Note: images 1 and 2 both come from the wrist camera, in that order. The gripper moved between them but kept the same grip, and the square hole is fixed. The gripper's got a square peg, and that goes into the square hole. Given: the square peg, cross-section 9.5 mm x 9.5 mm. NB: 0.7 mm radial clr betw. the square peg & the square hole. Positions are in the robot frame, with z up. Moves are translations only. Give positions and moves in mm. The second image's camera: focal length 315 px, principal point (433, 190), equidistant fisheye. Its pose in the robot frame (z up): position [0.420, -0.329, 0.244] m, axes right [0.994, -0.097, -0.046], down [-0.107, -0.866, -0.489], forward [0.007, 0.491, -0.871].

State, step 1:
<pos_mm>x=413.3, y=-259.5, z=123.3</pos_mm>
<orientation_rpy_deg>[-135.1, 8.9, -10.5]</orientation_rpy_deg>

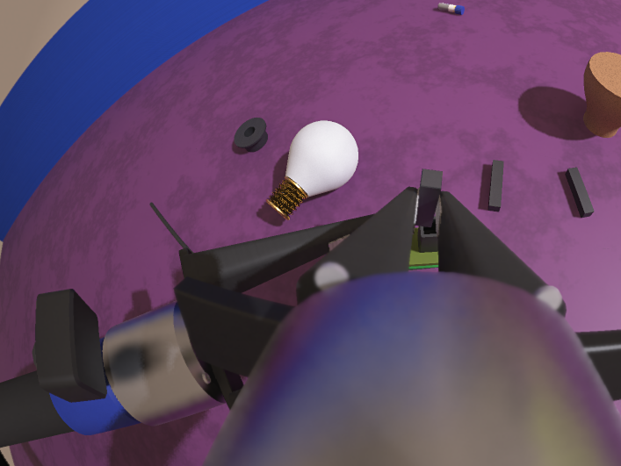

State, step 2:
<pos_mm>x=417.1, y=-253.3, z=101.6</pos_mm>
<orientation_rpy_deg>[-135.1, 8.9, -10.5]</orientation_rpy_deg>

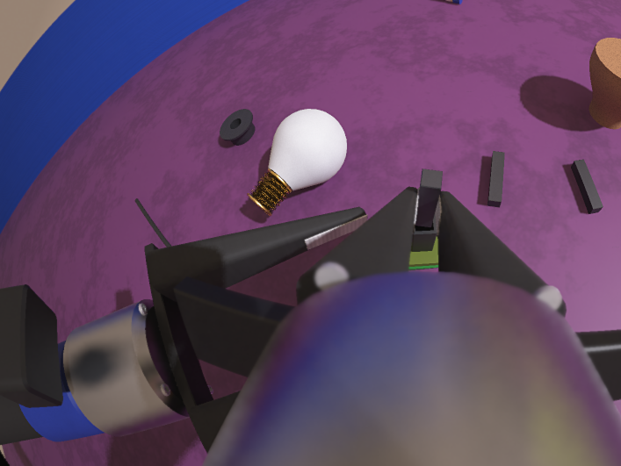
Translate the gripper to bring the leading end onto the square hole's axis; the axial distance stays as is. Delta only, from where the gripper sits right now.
x=0.7, y=0.6, z=-0.1
